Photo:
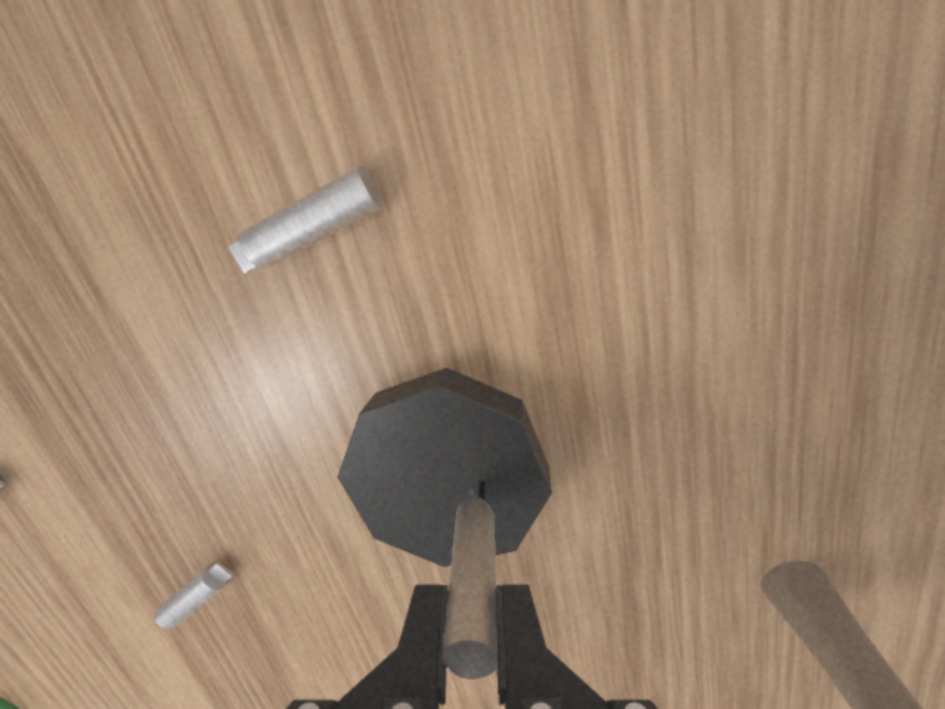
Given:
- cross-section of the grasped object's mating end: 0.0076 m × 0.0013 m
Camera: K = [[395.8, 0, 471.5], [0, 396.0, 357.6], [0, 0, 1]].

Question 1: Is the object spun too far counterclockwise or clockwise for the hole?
Counterclockwise
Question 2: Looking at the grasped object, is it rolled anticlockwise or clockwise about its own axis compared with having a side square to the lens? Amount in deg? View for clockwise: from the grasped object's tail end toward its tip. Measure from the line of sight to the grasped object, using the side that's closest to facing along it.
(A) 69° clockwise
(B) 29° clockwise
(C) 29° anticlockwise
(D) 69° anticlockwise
C
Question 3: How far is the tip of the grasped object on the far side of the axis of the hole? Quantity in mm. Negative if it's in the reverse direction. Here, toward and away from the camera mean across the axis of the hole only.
-0.1
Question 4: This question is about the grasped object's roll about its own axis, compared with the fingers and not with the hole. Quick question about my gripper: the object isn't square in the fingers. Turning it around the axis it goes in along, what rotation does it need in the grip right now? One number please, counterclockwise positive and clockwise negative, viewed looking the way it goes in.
-27°
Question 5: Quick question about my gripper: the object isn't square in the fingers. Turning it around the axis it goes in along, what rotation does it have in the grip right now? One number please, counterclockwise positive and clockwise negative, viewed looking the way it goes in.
27°
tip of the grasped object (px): [476, 498]
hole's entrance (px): [482, 493]
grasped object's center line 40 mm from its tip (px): [470, 649]
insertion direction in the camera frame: [0.11, -0.35, 0.93]
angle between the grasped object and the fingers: 16°
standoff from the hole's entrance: 2.5 mm
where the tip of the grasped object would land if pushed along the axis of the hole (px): [477, 492]
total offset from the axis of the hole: 1.5 mm
